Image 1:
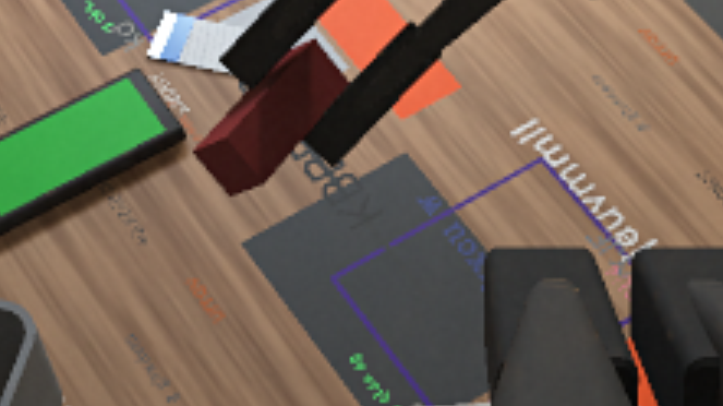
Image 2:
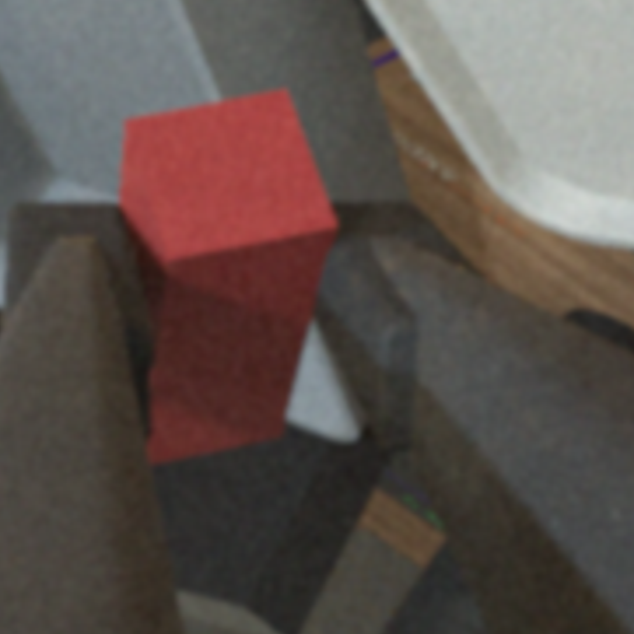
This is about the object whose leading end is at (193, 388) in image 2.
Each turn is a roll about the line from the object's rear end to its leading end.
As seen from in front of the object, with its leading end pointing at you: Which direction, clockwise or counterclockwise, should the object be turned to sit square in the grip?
counterclockwise
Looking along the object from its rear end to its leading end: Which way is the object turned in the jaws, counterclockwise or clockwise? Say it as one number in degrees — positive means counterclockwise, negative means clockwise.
13
